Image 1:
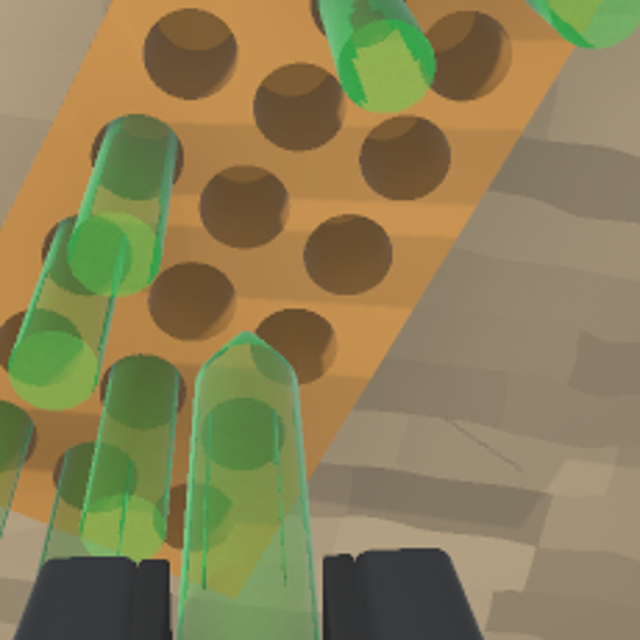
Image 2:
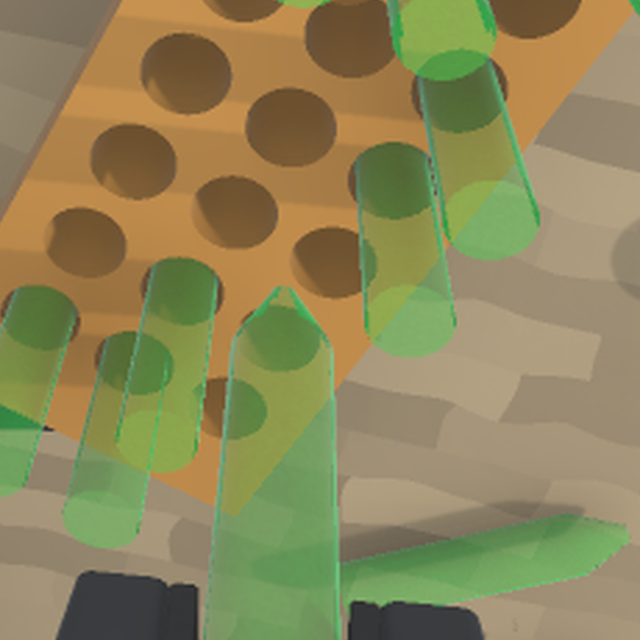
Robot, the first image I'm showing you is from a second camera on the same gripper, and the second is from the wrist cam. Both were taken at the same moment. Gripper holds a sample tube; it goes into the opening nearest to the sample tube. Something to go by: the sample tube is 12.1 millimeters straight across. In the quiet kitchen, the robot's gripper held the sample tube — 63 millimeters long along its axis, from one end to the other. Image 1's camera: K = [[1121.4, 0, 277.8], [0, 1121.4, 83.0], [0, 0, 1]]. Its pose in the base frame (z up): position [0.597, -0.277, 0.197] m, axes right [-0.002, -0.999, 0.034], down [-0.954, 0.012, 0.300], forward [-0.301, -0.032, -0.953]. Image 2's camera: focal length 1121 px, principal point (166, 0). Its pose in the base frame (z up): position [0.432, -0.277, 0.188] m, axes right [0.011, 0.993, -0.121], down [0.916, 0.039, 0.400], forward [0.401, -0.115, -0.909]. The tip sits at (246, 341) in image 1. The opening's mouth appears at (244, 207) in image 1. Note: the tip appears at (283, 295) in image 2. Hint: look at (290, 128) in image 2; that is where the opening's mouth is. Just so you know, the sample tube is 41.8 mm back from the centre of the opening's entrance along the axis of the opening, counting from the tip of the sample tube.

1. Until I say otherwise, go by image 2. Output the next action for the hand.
It's lined up and straight, so slide it straight in.
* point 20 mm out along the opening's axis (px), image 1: (245, 263)
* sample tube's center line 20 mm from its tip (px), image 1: (247, 436)
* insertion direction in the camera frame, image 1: [-0.03, -0.30, 0.95]
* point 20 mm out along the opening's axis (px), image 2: (287, 198)
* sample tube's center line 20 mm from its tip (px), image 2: (279, 411)
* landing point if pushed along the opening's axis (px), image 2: (290, 128)
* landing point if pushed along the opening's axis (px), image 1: (244, 207)
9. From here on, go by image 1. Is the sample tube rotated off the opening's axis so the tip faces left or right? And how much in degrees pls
0 degrees
